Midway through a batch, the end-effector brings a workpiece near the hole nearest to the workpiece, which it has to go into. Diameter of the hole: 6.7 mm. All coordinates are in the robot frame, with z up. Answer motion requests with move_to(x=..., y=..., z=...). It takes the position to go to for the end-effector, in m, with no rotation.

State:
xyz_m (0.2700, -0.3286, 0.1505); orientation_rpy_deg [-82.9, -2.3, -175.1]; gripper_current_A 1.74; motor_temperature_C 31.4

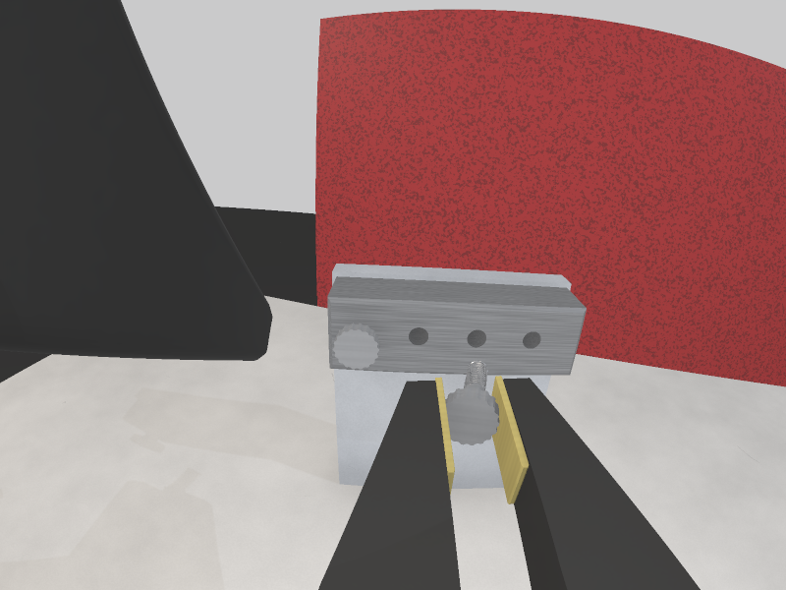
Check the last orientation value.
[-82.9, -2.3, -175.1]
